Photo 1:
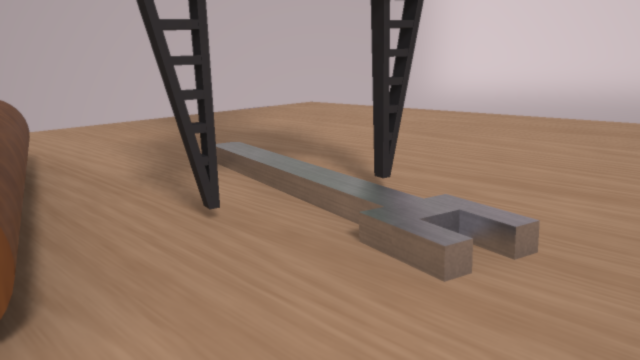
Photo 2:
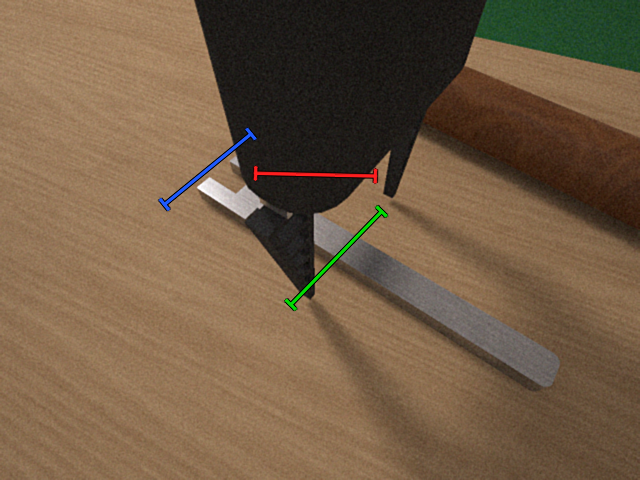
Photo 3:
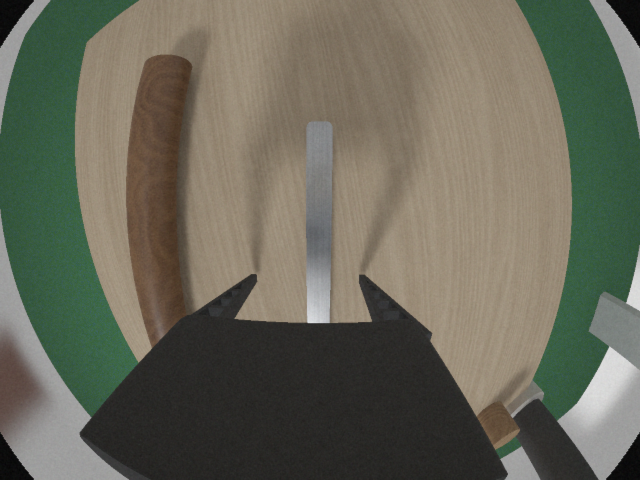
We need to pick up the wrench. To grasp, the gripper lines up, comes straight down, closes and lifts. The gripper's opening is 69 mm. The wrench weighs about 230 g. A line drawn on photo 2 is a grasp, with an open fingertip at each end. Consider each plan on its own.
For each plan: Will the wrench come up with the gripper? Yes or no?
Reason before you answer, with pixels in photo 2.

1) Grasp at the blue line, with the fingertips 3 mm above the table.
Open fingertips: [164, 204] and [250, 133]
Way in: clear.
Between the pads: nothing. They close 8 mm to the side of it.
Answer: No

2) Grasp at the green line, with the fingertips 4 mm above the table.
Open fingertips: [290, 304] and [381, 211]
Way in: clear.
The fingers overlap it by 5 mm from their tips.
Width at the pads: 15 mm
Once gripped, the pads press on it head-on.
Weight: about 230 g
Center of mass: [342, 249], 1 mm horizontally from the middle of where it's gripped
The pads can hold that.
Answer: Yes
